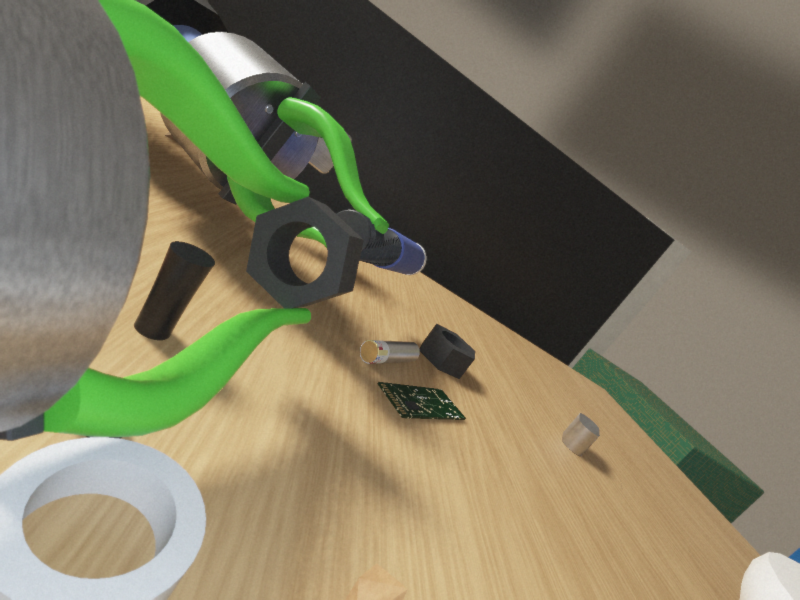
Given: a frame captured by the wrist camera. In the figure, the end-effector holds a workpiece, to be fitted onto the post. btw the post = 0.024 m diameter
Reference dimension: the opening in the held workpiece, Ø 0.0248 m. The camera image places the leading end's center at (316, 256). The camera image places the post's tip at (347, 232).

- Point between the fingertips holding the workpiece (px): (296, 255)
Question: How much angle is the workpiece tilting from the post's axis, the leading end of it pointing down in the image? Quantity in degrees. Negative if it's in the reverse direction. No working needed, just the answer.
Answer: -1.9
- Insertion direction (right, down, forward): [0.24, 0.01, 0.97]
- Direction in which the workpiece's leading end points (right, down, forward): [0.17, -0.05, 0.98]
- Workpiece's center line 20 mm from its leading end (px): (297, 253)
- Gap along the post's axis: 28.6 mm
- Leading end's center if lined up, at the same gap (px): (323, 222)
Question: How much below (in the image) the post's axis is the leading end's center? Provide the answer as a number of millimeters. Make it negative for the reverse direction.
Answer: 14.6
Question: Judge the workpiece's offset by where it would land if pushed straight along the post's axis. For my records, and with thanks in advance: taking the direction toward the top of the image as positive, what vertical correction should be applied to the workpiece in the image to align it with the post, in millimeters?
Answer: +14.6 mm
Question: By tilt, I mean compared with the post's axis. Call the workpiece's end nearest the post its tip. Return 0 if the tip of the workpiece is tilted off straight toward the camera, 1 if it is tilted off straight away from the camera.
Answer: 1
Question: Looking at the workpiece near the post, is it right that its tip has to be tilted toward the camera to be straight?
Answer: Yes
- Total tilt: 5.3°
